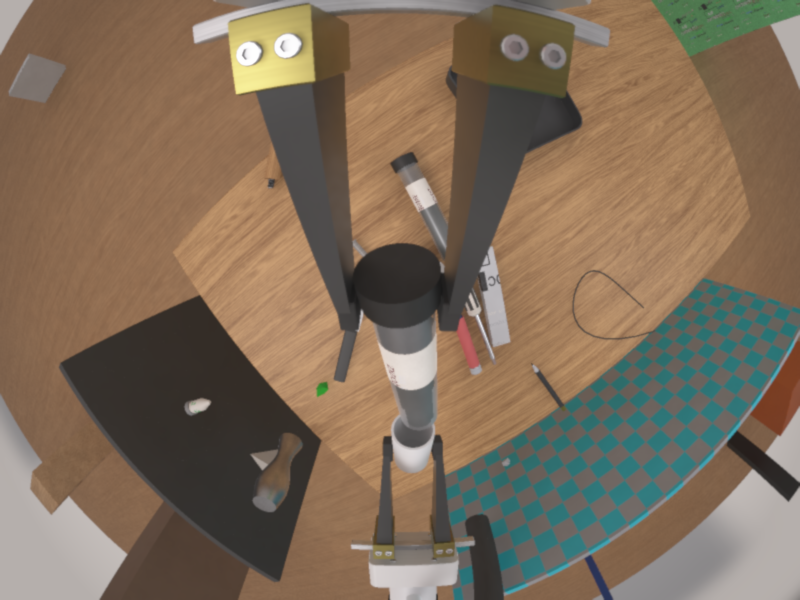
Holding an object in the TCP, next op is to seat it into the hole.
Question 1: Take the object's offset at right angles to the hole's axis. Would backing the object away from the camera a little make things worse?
Yes
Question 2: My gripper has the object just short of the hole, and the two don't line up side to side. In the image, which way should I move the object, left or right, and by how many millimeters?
Left, 3 mm
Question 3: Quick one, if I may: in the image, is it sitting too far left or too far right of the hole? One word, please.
right
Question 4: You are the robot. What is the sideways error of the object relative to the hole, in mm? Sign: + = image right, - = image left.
+3 mm
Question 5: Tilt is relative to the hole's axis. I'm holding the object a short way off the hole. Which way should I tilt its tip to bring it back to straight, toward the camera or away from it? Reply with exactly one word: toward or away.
toward
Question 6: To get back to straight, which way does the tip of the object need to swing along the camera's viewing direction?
Toward the camera
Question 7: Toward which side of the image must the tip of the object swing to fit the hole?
Left
